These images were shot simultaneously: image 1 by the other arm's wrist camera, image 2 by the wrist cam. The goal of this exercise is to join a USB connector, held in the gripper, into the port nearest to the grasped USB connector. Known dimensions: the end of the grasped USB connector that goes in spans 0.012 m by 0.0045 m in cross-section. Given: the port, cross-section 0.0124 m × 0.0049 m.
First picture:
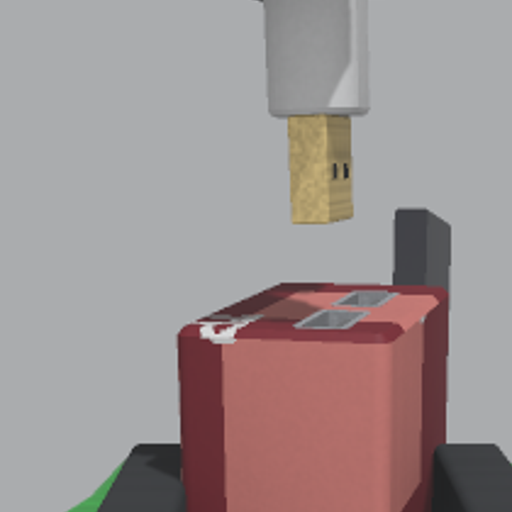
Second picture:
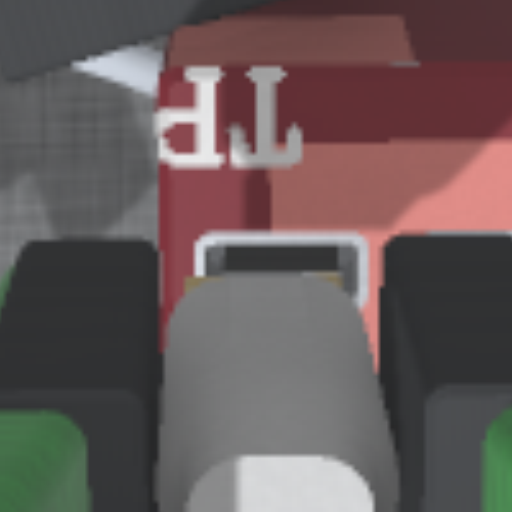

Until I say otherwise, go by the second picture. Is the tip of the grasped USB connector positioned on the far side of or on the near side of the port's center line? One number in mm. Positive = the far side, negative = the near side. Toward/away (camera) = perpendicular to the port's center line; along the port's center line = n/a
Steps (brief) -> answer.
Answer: The second picture: tip at [263, 303], port at [281, 272]
The first picture: tip at [323, 221], port at [333, 319]
Let g be the gap along the axis, d the offset away from the second picture's camera, and s the offset to the right in the second picture
s ≈ -1.4 mm
In the second picture it looks 2.4 mm out along the axis: 0.27 g + 0.96 d + 0.01 s = 2.4
In the first picture it looks 11.5 mm out along the axis: 0.99 g - 0.04 d + 0.15 s = 11.5
Solving: g = 11.8 mm, d = -0.8 mm
=> -0.8
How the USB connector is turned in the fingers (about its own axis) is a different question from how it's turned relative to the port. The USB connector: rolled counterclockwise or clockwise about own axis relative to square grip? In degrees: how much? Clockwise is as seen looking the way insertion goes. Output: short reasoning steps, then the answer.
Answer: Across its tip, its midline runs from [185, 304] to [340, 302]
Square in the fingers, that would run from [185, 304] to [340, 302]
So it's rolled about 0°
=> 0°
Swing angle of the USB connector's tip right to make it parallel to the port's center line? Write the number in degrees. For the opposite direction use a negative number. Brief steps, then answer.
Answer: Tip at [263, 303]
30 mm back along its center line: [271, 414]
If it were straight, that would be at [261, 429]
The difference has a component of 10.7 px right
At about 15.11 px/mm, that's 10.7 / 15.11 = 0.7 mm
Its rear end leans asin(0.7 / 30) = 1° that way, so its tip points left
=> 1
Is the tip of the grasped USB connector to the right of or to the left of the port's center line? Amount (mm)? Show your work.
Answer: Tip at [263, 303], port at [281, 272]
Gap along the axis ≈ 11.8 mm
Pushed straight in, it lands at [263, 263]
Its miss has a component of 17.6 px left
Scale that way ≈ 12.21 px/mm
Offset = 17.6 / 12.21 = 1.4 mm
=> 1.4 mm left
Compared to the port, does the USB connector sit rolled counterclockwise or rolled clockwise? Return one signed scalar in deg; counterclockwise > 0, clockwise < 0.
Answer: 0
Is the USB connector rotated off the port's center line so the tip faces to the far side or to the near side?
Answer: far side
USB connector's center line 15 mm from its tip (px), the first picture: [319, 88]
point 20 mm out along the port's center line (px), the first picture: [333, 149]
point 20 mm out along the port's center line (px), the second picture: [281, 344]
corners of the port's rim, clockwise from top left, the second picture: [204, 244], [357, 242], [357, 301], [205, 302]
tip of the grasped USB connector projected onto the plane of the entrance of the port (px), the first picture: [323, 320]
